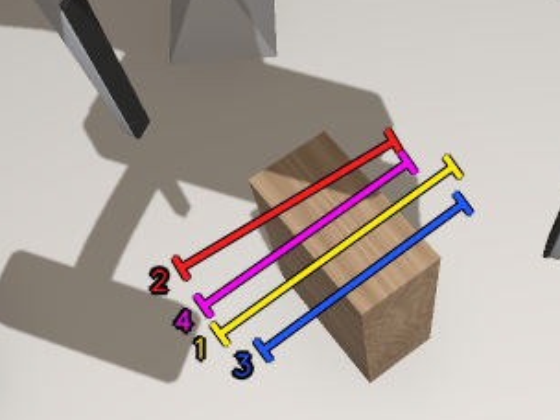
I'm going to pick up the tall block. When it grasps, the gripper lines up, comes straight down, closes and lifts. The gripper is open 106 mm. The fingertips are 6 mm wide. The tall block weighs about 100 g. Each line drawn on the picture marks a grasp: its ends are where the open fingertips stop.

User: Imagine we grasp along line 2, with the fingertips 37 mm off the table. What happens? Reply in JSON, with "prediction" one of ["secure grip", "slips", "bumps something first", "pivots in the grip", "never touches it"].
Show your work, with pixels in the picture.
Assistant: Open fingertips: (181, 268) and (393, 141)
Way in: clear.
Between the pads: nothing. They close 3 mm to the side of it.
Answer: {"prediction": "never touches it"}
